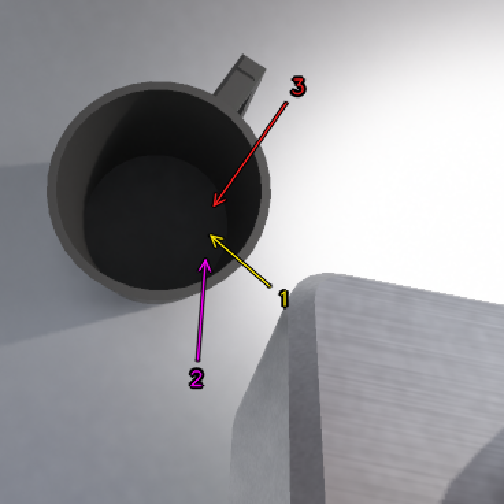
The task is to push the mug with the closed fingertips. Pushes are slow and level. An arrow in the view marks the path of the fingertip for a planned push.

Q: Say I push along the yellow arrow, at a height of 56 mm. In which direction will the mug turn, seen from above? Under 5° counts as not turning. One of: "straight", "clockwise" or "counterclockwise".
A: straight
